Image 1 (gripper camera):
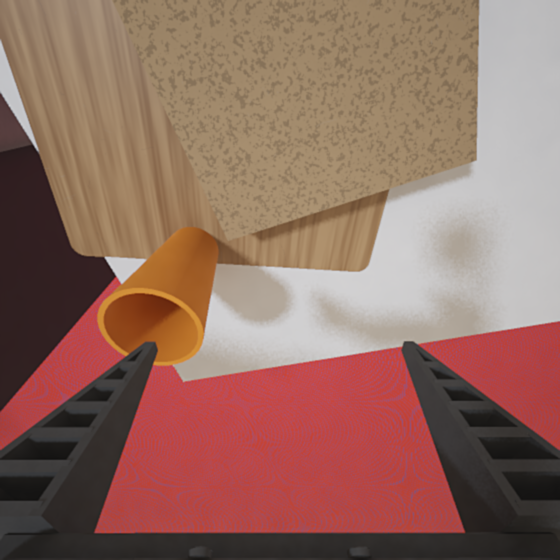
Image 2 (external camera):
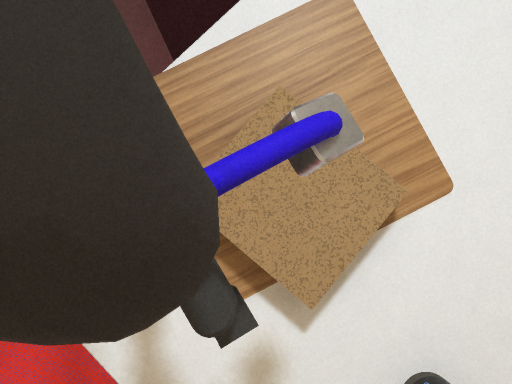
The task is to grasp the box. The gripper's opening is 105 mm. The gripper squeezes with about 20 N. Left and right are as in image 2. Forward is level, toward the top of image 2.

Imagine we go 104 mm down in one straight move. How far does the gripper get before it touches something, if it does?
About 74 mm
